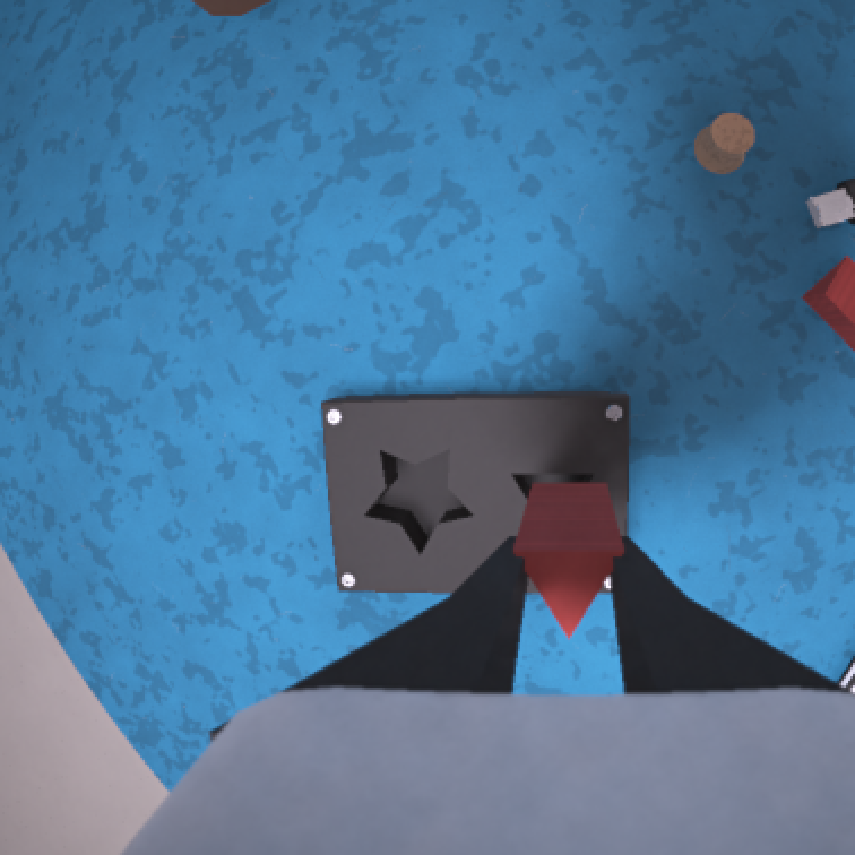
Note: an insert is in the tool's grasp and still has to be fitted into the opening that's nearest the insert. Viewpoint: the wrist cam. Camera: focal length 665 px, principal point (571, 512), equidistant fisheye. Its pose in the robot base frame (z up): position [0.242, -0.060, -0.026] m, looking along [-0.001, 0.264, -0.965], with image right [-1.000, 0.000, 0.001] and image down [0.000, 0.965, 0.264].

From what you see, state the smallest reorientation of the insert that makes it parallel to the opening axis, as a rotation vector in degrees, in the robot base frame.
[-2, 0, 0]
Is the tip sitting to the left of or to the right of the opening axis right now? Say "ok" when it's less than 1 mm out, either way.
right
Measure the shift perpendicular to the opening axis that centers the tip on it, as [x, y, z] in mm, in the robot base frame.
[6.0, 0.4, 0.0]
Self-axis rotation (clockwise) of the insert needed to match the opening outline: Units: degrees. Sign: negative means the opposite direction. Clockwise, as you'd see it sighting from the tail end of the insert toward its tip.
0
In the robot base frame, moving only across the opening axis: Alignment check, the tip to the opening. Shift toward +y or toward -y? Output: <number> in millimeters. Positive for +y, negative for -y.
0
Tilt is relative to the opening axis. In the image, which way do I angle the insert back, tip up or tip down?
Tip up
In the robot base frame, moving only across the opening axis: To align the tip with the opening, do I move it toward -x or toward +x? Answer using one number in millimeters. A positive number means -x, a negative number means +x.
-6
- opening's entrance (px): (552, 497)
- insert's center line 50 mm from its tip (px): (569, 544)
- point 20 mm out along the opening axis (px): (551, 512)
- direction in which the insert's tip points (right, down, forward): [0.00, -0.24, 0.97]
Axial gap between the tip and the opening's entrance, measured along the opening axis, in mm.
Unclear when looking along the axis: roughly 0 to 17 mm. A side view would help.
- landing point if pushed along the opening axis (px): (569, 496)
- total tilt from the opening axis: 2°
